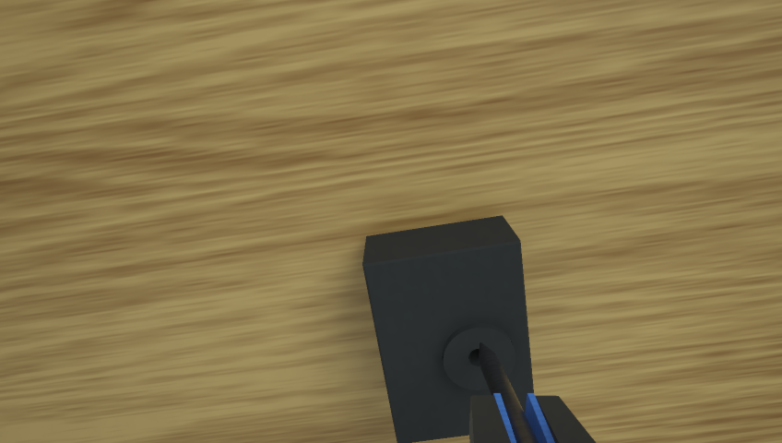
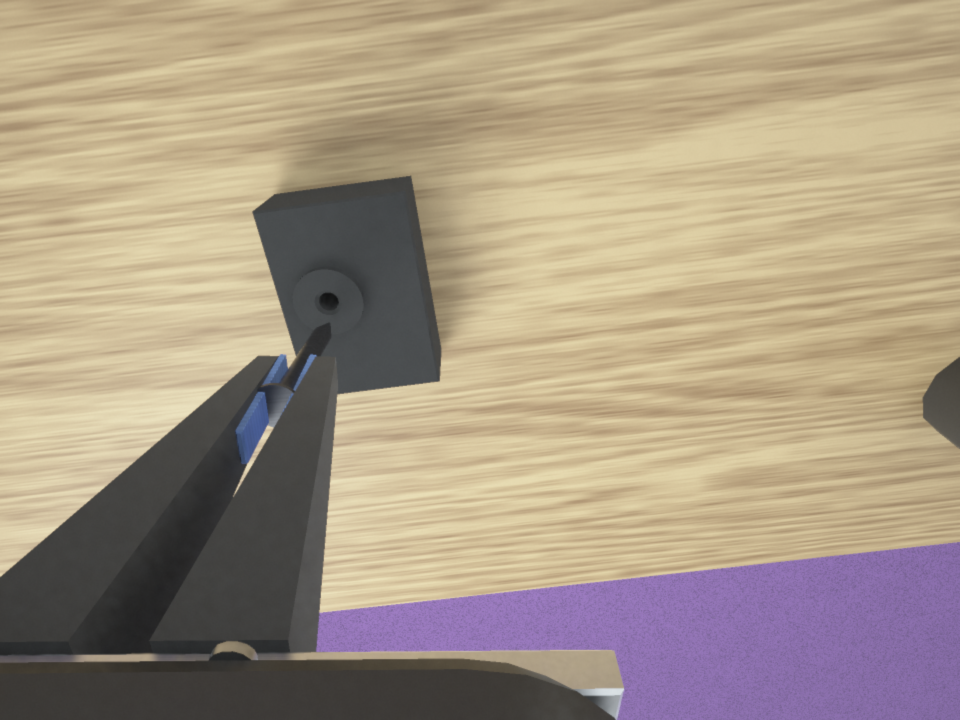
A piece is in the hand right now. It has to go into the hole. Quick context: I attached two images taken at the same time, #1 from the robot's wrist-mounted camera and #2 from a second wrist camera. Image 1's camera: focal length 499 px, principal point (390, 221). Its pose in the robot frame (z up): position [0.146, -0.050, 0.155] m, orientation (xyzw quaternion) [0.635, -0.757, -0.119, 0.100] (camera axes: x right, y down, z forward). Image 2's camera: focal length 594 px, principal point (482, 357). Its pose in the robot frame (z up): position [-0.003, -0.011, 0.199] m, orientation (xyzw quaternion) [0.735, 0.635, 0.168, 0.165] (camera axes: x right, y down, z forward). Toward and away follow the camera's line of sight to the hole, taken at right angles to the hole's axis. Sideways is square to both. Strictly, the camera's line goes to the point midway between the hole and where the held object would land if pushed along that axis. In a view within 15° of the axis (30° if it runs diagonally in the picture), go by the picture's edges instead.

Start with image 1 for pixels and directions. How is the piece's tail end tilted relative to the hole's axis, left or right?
Right

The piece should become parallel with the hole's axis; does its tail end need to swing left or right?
Left

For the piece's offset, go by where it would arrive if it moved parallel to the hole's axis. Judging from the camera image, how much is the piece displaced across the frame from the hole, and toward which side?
1.8 mm toward the right

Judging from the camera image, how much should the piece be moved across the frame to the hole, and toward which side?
1.8 mm toward the left

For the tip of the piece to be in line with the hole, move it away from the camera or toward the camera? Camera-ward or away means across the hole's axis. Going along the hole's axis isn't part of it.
Away

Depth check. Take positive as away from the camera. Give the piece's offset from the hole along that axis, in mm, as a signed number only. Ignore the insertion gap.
-6.0
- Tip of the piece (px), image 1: (481, 343)
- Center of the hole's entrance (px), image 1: (479, 359)
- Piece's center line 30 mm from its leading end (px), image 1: (511, 413)
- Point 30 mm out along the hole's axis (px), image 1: (500, 431)
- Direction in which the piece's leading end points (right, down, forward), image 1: [-0.06, -0.30, 0.95]
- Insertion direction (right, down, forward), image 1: [0.00, -0.31, 0.95]
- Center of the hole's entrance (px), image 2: (328, 302)
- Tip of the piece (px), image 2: (329, 323)
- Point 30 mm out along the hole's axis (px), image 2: (306, 345)
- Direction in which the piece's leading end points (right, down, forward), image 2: [0.03, -0.46, 0.89]
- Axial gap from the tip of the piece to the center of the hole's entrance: 0.0015 m
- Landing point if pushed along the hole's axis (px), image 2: (330, 321)
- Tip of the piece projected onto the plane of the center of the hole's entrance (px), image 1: (480, 340)

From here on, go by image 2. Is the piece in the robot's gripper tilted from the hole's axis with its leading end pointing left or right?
Right

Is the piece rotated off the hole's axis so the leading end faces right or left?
Right
